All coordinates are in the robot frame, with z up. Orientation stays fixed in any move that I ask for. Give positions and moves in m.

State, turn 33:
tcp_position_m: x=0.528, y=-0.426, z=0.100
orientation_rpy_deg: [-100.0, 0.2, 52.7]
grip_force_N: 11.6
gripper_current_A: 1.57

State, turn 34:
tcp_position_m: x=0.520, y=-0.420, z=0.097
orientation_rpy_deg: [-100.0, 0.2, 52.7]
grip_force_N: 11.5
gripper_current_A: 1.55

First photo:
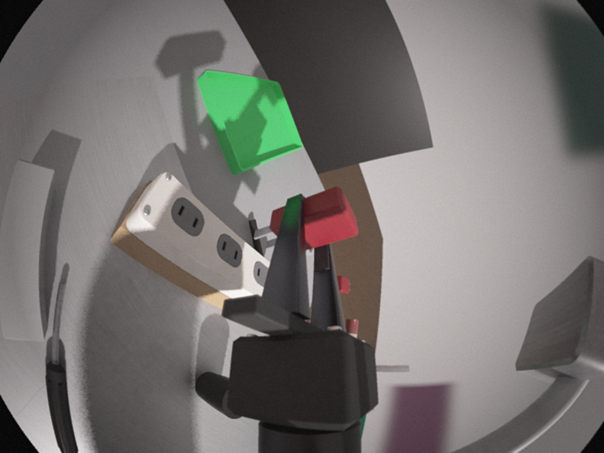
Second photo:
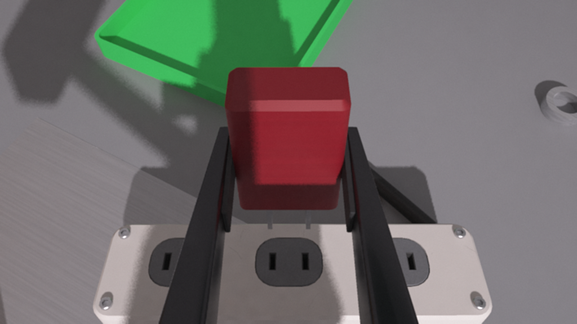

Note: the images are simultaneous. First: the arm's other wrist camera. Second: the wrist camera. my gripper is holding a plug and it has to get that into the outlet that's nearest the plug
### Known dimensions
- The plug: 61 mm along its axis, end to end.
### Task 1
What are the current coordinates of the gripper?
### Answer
x=0.520, y=-0.420, z=0.097
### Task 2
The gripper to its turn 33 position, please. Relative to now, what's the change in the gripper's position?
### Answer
x=0.008, y=-0.006, z=0.003
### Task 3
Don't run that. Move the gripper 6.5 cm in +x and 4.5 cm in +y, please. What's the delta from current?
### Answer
x=0.065, y=0.045, z=0.000
